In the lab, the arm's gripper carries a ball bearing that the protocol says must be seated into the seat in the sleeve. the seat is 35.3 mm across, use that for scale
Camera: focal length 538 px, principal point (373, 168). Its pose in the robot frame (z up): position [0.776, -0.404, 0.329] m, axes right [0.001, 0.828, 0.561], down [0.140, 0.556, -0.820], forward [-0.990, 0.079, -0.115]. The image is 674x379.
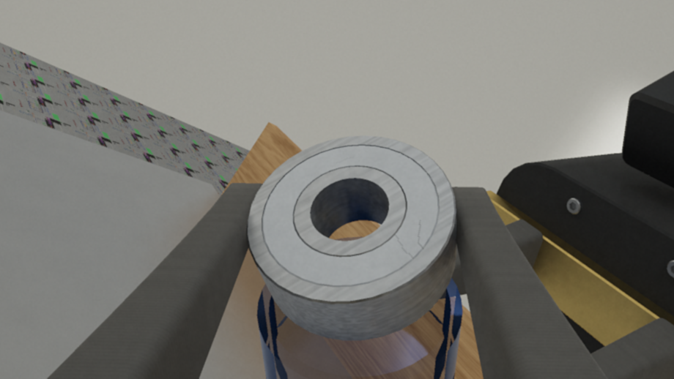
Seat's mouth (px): (360, 300)
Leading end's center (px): (359, 249)
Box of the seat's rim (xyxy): [268, 243, 451, 376]
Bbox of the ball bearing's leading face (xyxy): [265, 178, 456, 340]
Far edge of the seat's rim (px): (359, 243)
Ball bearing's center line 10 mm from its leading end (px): (351, 216)
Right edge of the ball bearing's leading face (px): (455, 241)
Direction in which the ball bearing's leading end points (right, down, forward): [0.12, 0.67, 0.73]
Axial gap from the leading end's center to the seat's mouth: 12.8 mm
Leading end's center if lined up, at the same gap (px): (359, 249)
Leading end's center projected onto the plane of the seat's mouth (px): (360, 300)

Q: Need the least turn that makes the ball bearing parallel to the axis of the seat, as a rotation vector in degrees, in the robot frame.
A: [-7, -15, -6]

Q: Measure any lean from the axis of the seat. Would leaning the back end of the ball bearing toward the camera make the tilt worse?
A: Yes

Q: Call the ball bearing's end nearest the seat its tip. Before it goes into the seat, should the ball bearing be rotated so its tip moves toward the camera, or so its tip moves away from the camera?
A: It should be rotated so its tip moves toward the camera.

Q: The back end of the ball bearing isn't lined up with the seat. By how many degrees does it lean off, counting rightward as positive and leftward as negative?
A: -8°

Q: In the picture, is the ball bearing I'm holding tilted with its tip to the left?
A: No

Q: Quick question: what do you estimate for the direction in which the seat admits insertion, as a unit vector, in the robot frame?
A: [-0.39, 0.51, -0.77]

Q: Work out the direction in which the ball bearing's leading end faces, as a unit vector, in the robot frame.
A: [-0.63, 0.53, -0.57]
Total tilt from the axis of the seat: 18°
